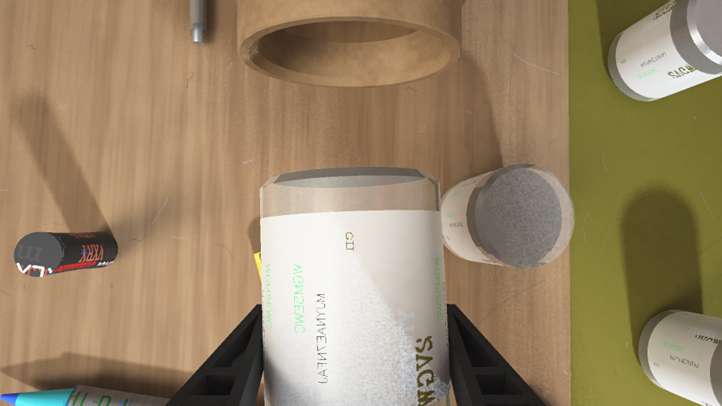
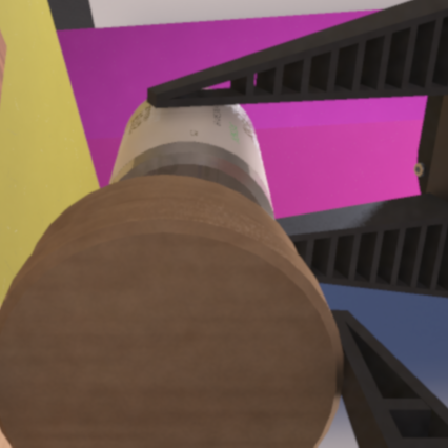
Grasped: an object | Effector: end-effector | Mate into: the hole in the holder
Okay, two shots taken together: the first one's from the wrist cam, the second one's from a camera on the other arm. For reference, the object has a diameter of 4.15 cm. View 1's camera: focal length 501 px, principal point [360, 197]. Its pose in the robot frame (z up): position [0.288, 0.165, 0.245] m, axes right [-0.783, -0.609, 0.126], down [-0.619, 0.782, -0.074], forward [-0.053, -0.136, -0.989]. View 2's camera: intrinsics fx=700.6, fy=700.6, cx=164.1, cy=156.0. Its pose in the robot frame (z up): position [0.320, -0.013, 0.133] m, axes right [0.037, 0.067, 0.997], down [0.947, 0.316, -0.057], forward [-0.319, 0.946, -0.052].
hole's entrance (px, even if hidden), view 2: [164, 307]
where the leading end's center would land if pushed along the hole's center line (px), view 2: [191, 308]
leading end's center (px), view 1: [349, 178]
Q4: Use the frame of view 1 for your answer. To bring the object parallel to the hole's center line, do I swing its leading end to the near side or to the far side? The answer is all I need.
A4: near side
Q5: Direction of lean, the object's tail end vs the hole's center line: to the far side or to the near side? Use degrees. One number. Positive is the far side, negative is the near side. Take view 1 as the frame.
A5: -2
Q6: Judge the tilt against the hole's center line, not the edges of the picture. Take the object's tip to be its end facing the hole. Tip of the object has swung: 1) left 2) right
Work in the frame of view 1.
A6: 1
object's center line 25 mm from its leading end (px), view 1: [353, 286]
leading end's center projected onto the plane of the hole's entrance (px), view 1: [350, 53]
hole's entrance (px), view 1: [350, 60]
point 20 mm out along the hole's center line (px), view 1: [350, 140]
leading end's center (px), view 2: [186, 238]
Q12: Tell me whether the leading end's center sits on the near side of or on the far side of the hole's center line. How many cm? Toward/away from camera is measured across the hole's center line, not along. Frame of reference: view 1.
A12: 0.52 cm to the near side
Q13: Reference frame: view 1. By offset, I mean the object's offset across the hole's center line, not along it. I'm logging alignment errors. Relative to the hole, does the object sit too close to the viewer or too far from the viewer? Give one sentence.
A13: It sits too close to the viewer.
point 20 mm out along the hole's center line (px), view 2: [164, 258]
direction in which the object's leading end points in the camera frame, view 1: [-0.04, -1.00, 0.09]
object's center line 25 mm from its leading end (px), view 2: [188, 193]
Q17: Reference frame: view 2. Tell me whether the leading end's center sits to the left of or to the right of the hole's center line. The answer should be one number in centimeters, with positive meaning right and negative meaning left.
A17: 0.51
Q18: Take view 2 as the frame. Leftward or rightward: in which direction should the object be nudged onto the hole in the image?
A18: Leftward
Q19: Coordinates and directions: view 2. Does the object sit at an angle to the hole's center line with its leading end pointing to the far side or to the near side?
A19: far side
